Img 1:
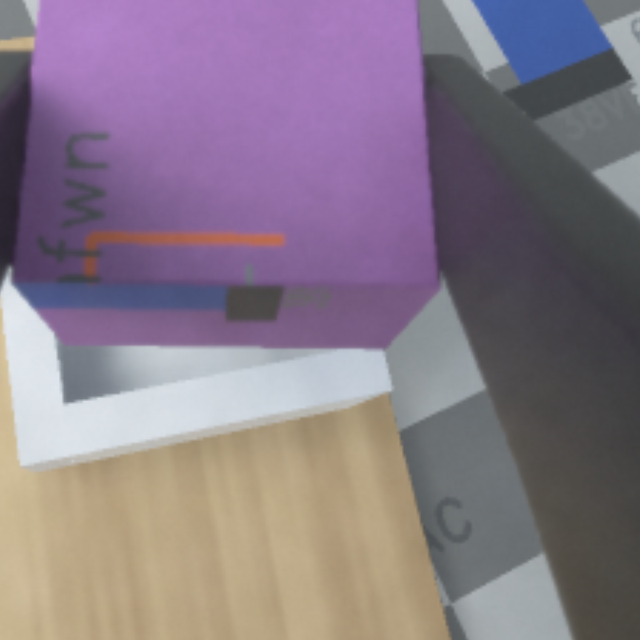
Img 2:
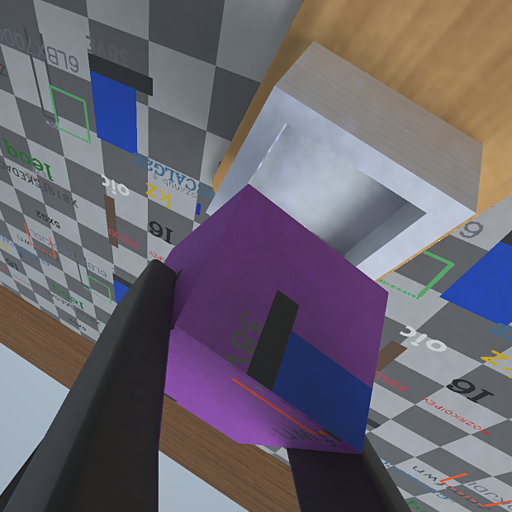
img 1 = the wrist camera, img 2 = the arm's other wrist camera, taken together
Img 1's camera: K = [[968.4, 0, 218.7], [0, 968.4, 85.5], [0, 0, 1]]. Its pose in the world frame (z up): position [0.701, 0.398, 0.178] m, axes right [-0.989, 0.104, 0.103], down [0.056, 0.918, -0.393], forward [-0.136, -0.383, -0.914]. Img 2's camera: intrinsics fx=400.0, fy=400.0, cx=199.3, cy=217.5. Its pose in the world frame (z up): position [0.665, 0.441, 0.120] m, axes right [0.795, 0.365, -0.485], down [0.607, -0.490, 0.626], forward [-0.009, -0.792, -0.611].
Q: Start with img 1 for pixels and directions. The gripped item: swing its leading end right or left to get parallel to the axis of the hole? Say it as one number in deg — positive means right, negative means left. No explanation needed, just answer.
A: -6

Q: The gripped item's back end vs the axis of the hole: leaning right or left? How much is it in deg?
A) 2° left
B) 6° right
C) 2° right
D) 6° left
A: D

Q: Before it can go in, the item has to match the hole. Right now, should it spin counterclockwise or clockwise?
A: counterclockwise

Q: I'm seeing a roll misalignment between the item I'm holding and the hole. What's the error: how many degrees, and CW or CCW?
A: 12° CW

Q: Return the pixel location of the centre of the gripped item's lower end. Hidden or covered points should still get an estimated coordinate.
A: (226, 194)

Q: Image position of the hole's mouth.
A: (178, 241)

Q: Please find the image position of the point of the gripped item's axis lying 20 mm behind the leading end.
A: (226, 137)

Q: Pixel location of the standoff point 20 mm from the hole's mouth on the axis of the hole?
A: (188, 204)

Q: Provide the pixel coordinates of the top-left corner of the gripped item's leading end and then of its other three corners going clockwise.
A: (87, 58), (368, 61), (384, 350), (64, 345)

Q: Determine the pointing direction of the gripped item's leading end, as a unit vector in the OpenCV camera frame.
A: [0.00, 0.41, 0.91]

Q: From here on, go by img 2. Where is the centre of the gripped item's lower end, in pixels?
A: (267, 266)

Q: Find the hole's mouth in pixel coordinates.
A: (312, 212)

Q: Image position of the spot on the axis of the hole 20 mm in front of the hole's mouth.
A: (288, 261)

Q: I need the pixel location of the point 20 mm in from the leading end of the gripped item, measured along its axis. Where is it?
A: (237, 339)

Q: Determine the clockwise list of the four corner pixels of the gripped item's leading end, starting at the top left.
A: (172, 248), (249, 182), (388, 291), (279, 324)

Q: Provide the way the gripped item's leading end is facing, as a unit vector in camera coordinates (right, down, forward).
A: [0.41, -0.70, 0.58]

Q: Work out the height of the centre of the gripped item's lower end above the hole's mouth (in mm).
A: 26.0

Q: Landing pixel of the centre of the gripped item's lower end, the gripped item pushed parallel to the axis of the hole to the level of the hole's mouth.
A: (302, 202)

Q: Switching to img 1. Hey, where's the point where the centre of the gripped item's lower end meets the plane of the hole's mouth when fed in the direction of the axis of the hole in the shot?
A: (207, 244)

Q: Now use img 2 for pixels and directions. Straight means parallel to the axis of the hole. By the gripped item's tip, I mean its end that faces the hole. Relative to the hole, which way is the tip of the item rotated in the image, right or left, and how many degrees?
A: Left, 5 degrees

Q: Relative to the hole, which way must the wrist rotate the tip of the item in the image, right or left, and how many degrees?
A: Right, 5 degrees
